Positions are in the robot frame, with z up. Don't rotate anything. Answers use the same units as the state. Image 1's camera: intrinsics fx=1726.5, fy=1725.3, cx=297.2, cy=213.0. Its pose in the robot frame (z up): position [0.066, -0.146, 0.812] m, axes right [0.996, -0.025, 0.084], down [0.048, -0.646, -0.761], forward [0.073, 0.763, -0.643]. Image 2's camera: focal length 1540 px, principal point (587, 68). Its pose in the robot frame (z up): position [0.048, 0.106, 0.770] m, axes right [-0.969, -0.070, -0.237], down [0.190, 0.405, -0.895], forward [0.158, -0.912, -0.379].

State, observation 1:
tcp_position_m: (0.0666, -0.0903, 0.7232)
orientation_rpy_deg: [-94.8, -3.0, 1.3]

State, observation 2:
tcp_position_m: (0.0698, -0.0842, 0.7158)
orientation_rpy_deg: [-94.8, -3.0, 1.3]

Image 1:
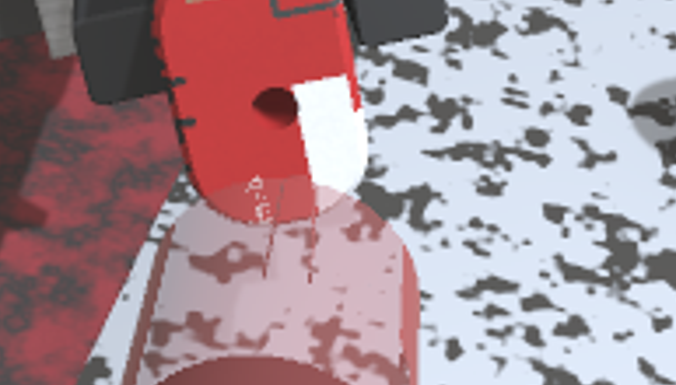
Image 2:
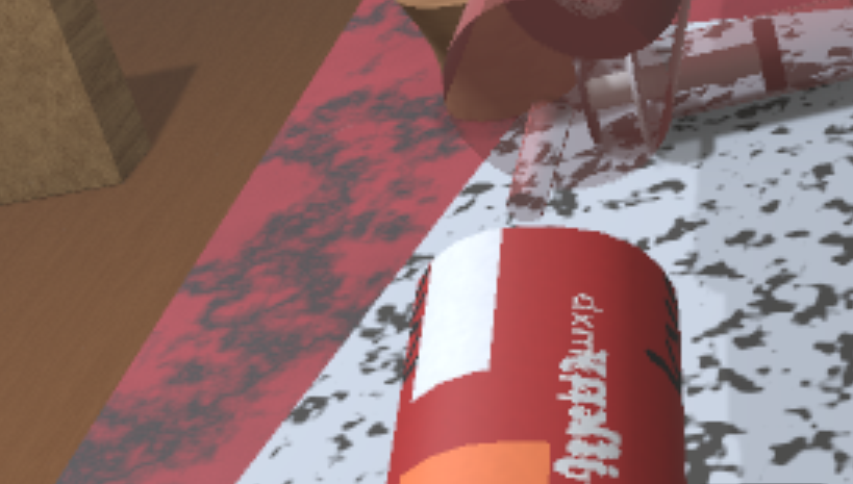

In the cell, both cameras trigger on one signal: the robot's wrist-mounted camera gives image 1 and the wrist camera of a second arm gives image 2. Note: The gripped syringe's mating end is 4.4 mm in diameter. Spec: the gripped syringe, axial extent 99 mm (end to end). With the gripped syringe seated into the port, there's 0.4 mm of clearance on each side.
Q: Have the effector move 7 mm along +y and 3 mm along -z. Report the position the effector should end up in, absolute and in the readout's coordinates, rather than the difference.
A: (0.0698, -0.0772, 0.7128)
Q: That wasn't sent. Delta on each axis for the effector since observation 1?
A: (0.0032, 0.0061, -0.0074)
